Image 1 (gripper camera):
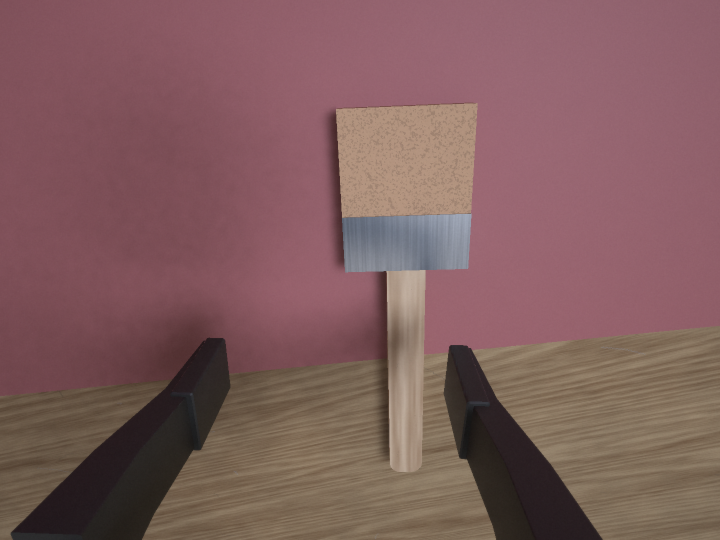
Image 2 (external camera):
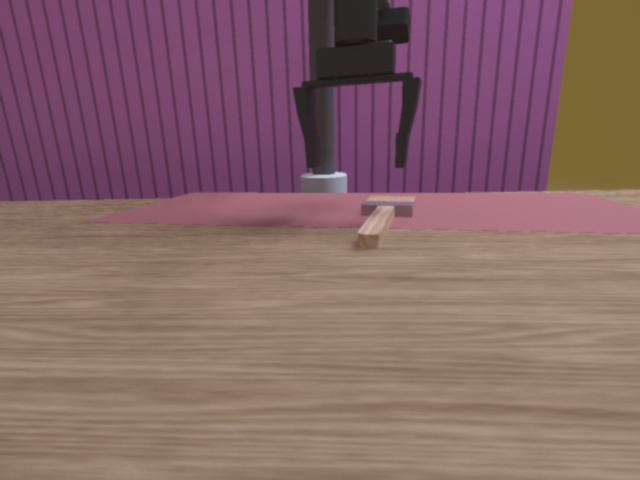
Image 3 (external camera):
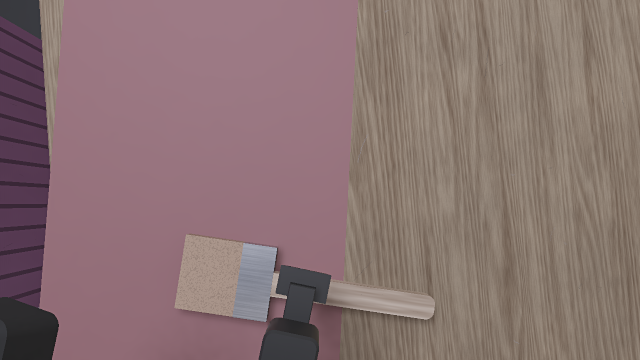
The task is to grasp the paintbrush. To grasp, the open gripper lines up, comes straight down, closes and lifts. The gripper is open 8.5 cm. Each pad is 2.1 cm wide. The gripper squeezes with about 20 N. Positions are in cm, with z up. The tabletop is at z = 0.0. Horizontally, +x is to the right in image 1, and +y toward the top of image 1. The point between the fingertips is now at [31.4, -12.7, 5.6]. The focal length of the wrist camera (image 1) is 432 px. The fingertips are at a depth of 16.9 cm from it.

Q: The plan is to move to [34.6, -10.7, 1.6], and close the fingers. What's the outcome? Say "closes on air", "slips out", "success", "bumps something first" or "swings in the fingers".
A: closes on air

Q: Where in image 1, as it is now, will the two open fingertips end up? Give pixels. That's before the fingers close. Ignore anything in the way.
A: [318, 276] and [505, 281]

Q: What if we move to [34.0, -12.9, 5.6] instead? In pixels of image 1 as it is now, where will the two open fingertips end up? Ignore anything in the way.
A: [294, 367] and [512, 374]
